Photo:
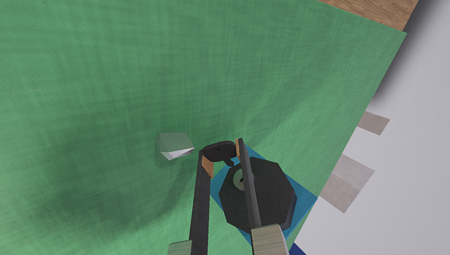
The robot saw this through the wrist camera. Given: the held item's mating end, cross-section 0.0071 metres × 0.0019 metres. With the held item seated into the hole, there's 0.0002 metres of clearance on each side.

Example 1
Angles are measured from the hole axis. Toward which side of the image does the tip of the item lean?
Left
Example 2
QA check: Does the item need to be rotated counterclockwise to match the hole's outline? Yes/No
Yes
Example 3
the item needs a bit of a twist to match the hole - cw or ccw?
ccw
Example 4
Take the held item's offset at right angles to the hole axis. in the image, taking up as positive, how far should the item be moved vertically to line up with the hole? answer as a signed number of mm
-8.3 mm
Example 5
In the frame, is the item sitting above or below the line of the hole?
Above
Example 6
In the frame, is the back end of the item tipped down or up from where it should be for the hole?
down
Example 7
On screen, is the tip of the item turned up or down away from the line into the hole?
up
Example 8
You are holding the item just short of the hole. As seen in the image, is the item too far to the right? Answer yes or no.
No
